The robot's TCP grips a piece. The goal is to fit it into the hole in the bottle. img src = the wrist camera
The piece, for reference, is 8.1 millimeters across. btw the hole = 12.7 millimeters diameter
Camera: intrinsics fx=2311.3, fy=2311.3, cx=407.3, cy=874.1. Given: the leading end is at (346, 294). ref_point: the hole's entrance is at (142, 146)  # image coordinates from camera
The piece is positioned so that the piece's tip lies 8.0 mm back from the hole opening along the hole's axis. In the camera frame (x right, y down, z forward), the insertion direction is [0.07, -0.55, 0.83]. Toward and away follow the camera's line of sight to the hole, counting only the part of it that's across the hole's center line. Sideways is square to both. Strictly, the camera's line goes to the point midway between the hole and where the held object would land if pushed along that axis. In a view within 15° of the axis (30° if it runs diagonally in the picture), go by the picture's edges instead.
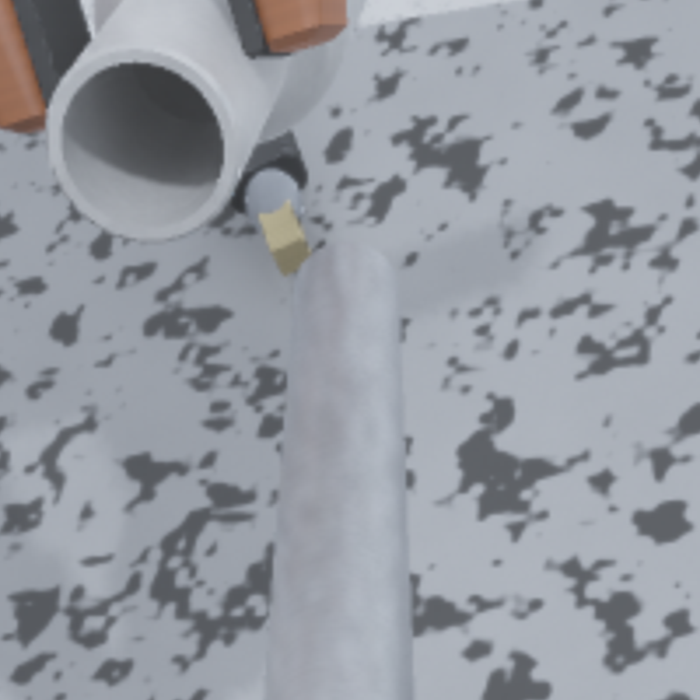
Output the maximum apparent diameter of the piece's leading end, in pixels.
106 px
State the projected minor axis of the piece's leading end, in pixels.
102 px
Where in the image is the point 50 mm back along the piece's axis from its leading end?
(341, 594)
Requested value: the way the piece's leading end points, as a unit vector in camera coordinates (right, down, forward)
[-0.02, -0.56, 0.83]
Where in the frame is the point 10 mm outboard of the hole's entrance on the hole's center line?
(119, 185)
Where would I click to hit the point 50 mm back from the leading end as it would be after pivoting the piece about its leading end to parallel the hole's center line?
(262, 585)
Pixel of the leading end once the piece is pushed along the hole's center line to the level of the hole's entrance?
(356, 259)
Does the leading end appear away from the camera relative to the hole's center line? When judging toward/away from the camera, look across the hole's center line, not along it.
yes
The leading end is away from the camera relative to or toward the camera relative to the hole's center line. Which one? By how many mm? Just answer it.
away, 0.7 mm
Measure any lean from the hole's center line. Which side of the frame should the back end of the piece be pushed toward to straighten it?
Left
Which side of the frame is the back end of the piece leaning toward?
Right
